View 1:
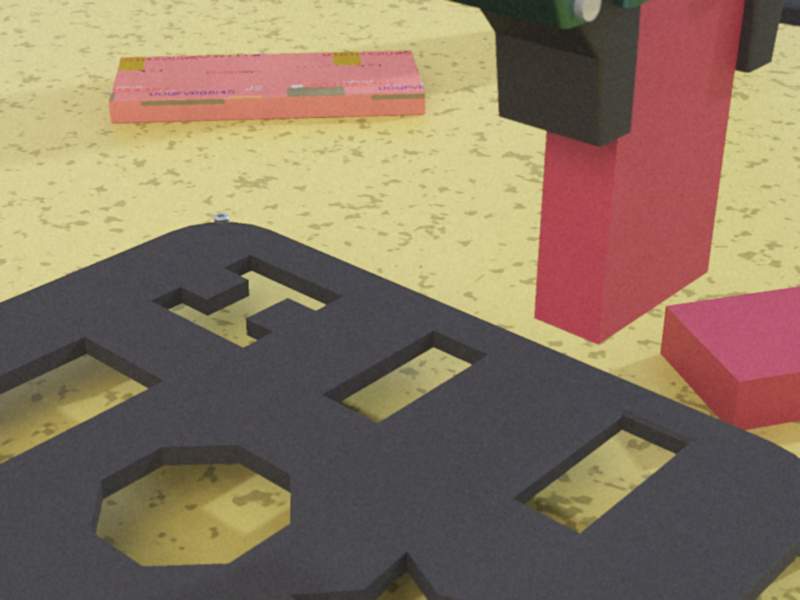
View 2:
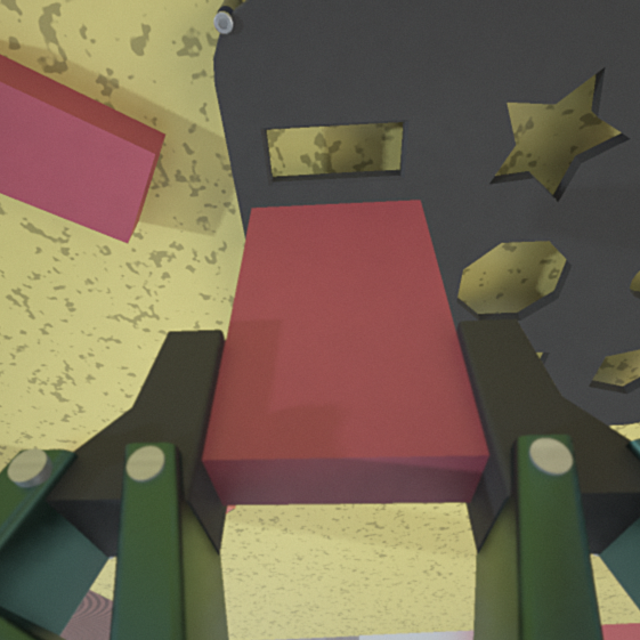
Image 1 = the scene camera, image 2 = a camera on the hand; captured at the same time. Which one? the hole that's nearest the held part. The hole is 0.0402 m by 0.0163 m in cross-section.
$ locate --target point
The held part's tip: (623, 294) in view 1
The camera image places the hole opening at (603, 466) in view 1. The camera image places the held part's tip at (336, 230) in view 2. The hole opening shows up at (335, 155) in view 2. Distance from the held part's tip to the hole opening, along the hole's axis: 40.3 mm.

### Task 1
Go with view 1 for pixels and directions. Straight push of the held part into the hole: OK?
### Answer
Not yet. Shift the held part 0.7 mm left. Then push it straight in.

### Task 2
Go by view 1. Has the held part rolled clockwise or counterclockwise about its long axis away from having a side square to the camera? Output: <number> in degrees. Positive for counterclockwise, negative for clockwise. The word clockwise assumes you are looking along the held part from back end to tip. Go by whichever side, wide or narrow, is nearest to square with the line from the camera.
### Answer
-31
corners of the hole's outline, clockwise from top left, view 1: (512, 494), (623, 411), (688, 440), (579, 529)
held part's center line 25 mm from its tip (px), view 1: (635, 174)
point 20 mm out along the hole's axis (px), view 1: (611, 384)
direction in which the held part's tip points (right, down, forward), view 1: [-0.01, 0.88, 0.48]
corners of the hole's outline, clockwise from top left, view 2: (264, 131), (405, 123), (401, 177), (271, 183)
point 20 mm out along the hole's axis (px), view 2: (336, 189)
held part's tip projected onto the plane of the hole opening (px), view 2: (333, 153)
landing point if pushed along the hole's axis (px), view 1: (606, 466)
